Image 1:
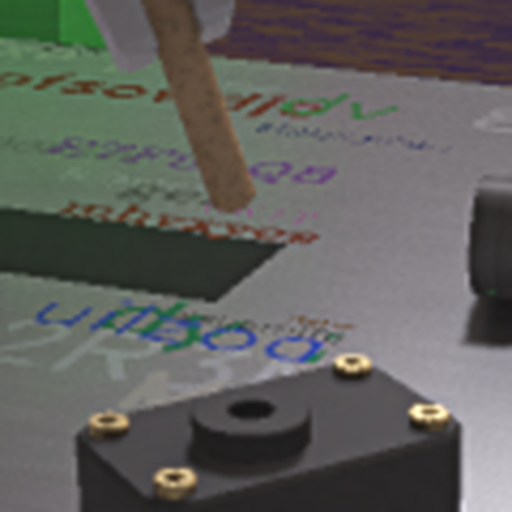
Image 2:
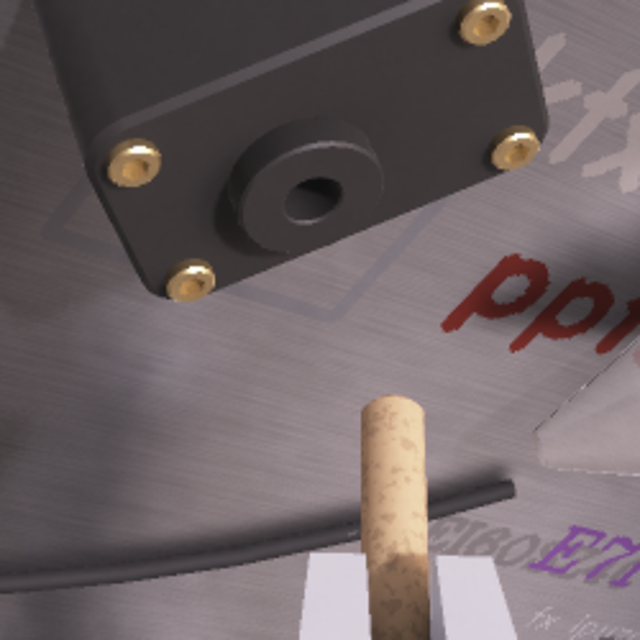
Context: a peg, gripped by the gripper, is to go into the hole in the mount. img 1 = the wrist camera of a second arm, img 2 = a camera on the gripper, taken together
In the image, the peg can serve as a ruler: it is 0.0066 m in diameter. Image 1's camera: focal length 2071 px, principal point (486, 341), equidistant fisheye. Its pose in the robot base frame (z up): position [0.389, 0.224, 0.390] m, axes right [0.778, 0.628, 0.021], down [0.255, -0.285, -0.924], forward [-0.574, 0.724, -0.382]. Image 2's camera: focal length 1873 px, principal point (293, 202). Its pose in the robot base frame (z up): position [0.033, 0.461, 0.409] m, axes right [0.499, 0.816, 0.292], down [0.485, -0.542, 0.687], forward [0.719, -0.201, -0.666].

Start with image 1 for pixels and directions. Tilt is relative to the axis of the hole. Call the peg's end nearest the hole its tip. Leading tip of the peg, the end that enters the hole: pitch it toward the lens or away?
Toward the lens
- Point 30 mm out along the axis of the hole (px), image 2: (397, 395)
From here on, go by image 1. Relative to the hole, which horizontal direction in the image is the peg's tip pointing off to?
Right
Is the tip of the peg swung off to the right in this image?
Yes.
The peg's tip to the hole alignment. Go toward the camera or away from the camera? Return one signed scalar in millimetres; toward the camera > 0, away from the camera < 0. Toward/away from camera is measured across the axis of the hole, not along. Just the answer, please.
0
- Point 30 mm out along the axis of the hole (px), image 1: (246, 216)
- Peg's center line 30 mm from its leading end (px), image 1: (169, 16)
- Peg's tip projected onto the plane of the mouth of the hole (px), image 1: (241, 408)
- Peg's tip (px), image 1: (236, 204)
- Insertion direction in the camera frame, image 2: [-0.29, -0.69, 0.67]
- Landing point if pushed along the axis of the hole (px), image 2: (302, 199)
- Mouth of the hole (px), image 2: (312, 200)
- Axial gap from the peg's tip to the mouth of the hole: 32 mm
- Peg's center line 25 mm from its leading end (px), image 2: (395, 622)
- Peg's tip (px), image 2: (391, 406)
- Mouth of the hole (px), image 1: (250, 409)
